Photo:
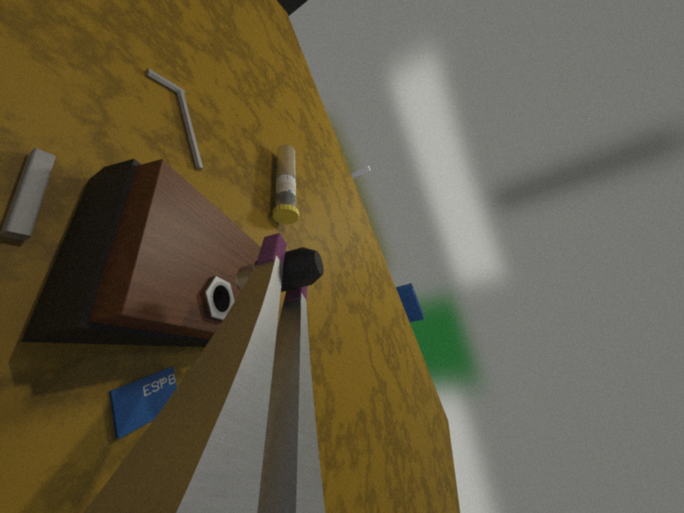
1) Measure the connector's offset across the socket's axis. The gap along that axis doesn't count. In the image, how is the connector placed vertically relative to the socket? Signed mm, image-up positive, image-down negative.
+7.3 mm
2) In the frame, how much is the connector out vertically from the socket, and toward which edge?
7.3 mm, toward the top edge
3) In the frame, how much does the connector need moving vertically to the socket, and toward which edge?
7.3 mm, toward the bottom edge
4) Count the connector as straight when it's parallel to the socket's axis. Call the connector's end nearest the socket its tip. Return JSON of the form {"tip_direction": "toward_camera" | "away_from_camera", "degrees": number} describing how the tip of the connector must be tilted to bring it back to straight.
{"tip_direction": "toward_camera", "degrees": 2.9}
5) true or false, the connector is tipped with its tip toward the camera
false
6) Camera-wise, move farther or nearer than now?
Farther
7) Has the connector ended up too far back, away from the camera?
No
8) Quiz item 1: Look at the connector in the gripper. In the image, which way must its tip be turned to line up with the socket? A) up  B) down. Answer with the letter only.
A
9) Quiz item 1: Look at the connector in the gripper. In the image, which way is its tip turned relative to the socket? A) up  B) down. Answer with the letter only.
B
